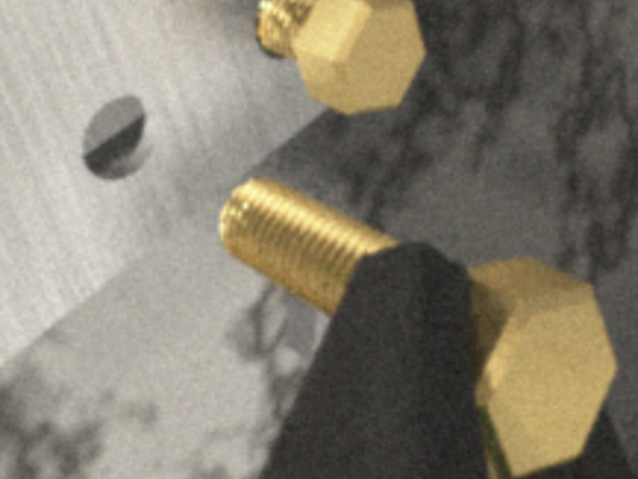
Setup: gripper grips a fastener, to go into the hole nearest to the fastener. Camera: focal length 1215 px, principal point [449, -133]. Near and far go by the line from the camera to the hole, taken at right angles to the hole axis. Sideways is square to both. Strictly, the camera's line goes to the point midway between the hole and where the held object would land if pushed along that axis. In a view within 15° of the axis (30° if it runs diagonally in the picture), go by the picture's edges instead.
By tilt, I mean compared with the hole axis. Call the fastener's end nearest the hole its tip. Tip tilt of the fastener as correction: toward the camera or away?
As correction, the tip should be tilted 9° toward the camera.
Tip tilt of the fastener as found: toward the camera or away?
As found, the tip is tilted 9° away from the camera.
